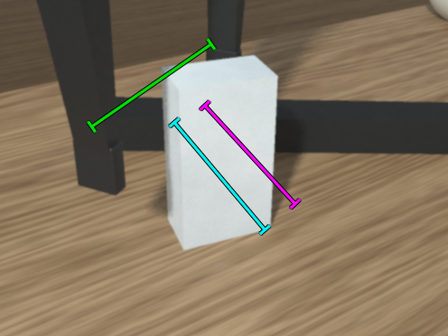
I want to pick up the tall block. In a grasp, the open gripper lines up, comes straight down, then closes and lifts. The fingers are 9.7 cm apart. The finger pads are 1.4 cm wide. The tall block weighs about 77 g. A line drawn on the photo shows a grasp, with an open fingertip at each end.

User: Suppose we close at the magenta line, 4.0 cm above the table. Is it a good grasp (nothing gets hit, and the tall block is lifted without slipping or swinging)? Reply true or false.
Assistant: true
